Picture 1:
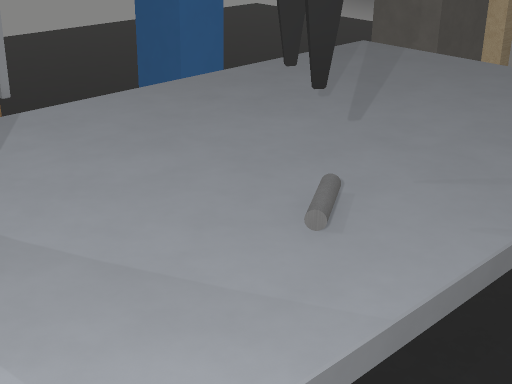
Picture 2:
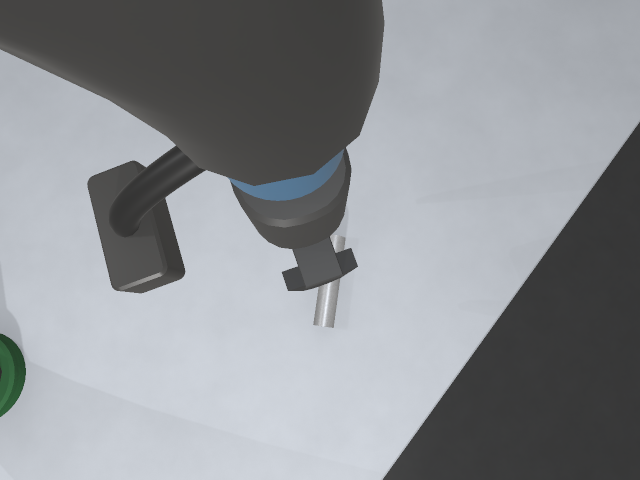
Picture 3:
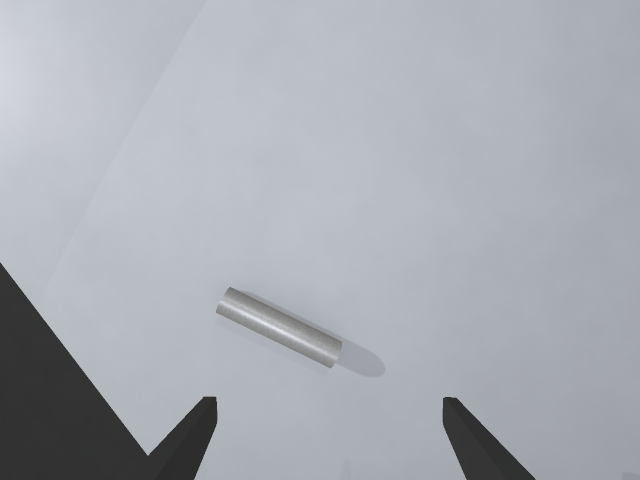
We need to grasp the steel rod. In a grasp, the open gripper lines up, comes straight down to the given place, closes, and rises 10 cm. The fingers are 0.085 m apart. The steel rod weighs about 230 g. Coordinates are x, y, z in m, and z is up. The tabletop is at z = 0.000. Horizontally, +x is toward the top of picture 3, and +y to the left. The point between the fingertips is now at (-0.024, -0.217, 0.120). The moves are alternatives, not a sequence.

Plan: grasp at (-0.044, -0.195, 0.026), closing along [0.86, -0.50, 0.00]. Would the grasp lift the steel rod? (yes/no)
no

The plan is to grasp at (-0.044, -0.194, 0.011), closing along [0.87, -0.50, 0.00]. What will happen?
It's held firmly, and lifts cleanly.

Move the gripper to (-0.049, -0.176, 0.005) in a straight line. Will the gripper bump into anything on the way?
Yes

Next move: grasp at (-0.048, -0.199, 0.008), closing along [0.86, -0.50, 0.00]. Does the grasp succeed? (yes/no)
yes

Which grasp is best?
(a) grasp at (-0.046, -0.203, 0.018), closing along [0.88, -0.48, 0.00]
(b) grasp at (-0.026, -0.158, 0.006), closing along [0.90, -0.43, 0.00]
(b)

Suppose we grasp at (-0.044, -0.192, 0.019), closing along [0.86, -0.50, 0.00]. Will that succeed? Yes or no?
No

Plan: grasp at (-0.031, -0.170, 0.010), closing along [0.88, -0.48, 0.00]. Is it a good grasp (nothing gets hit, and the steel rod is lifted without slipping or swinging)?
Yes

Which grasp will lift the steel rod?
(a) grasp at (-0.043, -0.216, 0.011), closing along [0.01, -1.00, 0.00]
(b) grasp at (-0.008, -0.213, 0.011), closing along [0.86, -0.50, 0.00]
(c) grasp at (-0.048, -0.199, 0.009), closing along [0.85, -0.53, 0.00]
(c)

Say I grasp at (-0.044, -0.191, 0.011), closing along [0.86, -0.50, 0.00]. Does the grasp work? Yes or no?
Yes
